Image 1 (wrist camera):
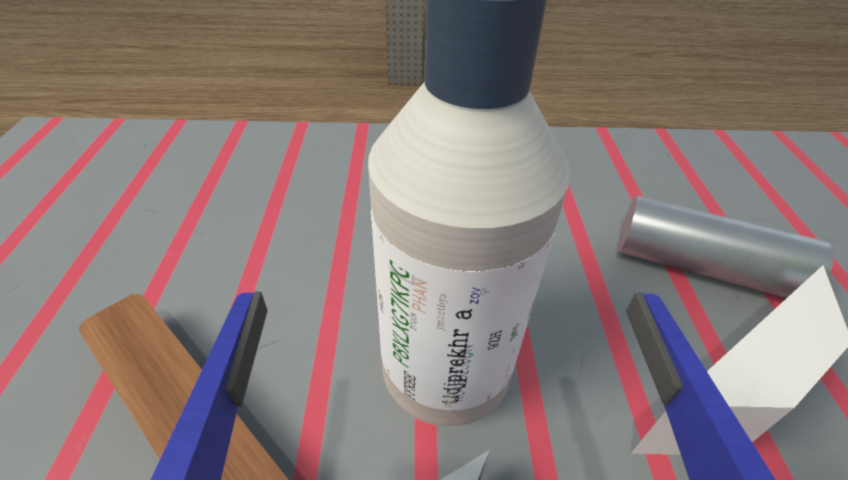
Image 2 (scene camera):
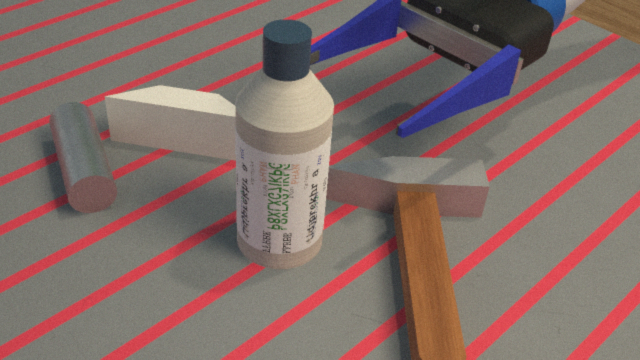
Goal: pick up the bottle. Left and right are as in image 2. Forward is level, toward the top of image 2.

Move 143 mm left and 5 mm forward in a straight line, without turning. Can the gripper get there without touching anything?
No
